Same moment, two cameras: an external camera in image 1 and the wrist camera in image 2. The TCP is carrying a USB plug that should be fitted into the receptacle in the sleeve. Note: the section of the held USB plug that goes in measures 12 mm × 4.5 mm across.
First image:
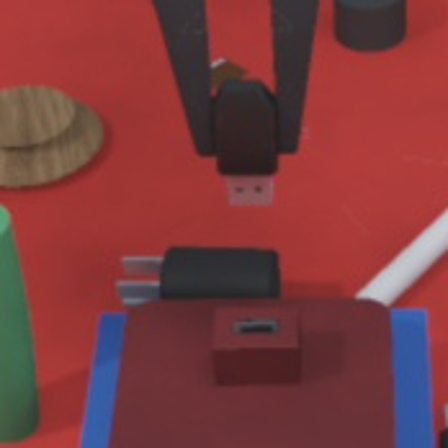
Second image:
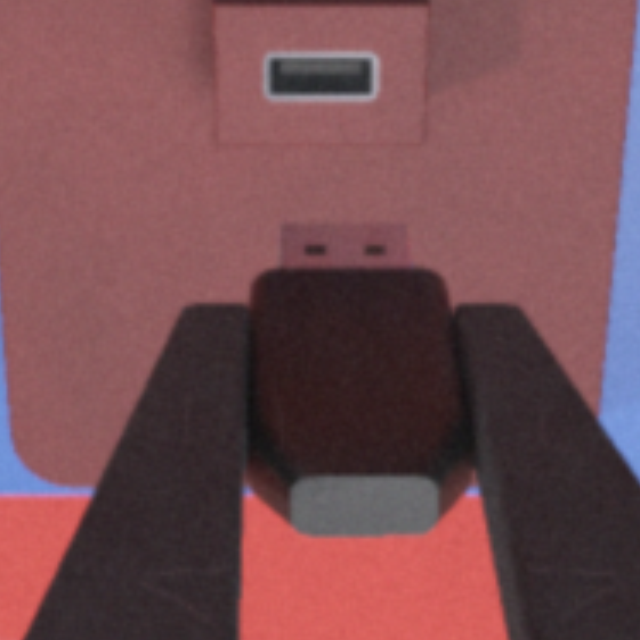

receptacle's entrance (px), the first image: (256, 326)
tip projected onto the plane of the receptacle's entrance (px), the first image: (258, 325)
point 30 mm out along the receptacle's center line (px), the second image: (328, 175)
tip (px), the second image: (342, 242)
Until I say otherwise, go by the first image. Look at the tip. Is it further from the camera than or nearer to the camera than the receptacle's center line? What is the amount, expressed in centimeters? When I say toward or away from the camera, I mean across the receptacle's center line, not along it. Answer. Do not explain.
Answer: 0.05 cm further
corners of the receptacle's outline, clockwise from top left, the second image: (268, 57), (373, 57), (372, 95), (268, 95)
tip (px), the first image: (250, 199)
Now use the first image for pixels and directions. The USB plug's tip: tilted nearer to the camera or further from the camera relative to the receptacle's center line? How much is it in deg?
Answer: 2.8 degrees further
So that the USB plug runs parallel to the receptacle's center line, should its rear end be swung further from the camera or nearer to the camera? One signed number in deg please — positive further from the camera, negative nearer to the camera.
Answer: +2.8
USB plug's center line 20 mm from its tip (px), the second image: (351, 356)
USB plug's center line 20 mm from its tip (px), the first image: (246, 144)
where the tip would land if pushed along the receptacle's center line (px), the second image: (327, 72)
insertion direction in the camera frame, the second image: [0.00, -0.42, 0.91]
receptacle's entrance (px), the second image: (320, 76)
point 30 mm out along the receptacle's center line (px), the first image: (250, 248)
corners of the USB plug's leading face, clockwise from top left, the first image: (229, 195), (271, 194), (271, 204), (228, 205)
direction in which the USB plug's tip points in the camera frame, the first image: [0.07, 0.76, 0.65]
